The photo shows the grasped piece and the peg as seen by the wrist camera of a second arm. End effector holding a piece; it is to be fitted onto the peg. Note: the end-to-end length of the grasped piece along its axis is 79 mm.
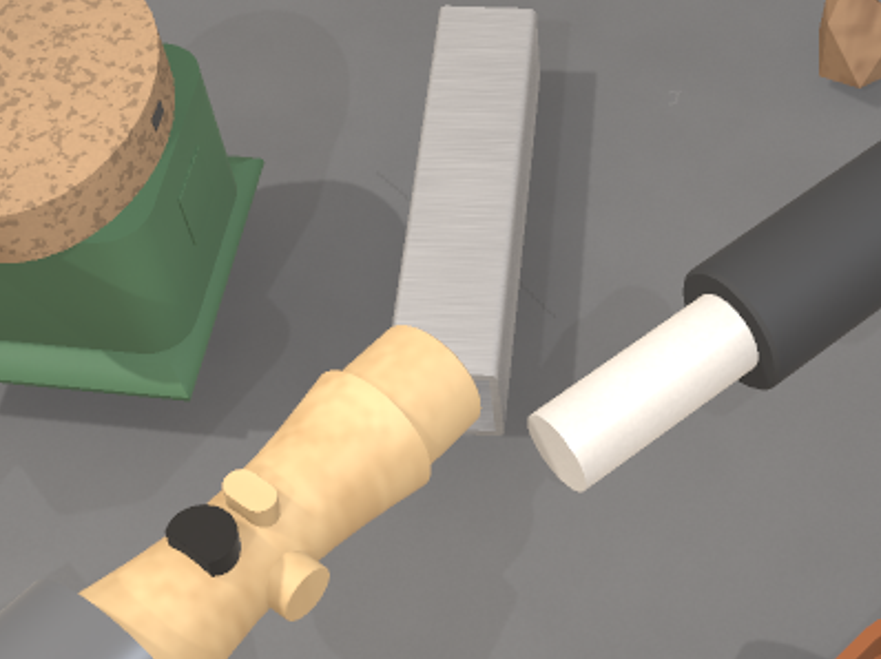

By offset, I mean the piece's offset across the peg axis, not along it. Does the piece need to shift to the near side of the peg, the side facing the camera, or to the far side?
near

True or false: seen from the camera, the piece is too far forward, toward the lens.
False

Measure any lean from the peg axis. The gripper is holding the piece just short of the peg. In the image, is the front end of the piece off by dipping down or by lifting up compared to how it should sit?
up

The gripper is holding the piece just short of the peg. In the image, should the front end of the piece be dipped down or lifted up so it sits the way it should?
down

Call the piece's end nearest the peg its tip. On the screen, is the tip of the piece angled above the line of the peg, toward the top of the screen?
Yes

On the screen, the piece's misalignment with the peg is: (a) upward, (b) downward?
(a) upward

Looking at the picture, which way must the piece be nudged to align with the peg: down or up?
Down

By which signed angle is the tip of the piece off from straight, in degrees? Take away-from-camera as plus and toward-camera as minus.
+13°

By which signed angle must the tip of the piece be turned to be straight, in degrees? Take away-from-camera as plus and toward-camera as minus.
-13°

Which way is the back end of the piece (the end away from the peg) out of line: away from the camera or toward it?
Toward it
